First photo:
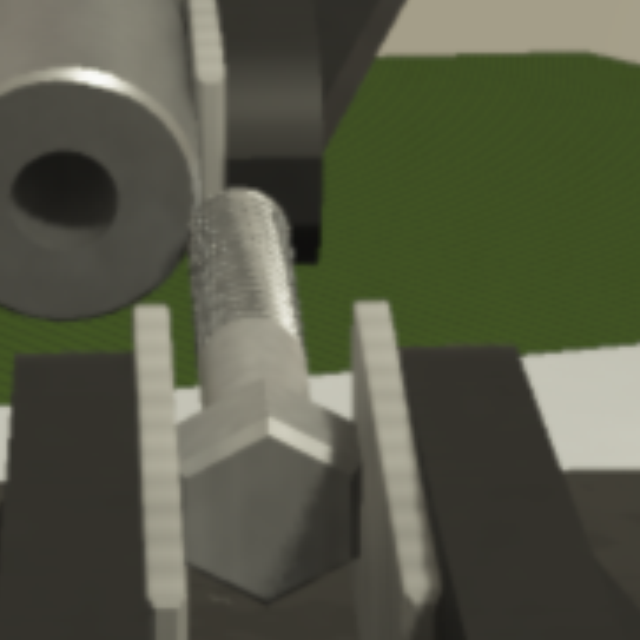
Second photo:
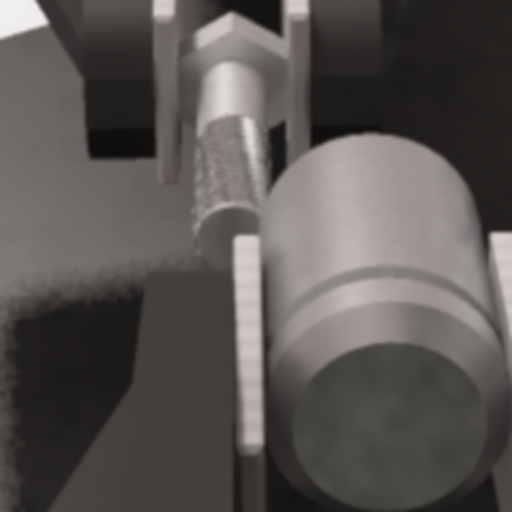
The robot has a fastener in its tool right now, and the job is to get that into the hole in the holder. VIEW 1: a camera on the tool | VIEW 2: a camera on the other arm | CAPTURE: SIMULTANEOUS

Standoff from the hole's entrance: 1.7 mm
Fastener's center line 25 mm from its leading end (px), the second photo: (232, 86)
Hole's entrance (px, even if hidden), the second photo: (368, 233)
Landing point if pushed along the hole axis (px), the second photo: (232, 251)
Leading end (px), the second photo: (232, 239)
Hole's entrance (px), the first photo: (63, 200)

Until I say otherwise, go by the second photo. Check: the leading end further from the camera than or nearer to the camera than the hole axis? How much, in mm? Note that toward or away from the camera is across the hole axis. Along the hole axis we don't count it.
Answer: Further, 0.8 mm

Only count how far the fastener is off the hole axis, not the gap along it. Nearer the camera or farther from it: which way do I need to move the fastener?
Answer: Nearer the camera.
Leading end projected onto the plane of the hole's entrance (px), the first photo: (235, 218)
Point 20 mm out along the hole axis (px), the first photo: (64, 386)
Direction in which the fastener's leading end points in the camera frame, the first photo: [-0.02, -0.45, 0.89]
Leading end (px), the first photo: (237, 233)
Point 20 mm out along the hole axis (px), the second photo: (355, 107)
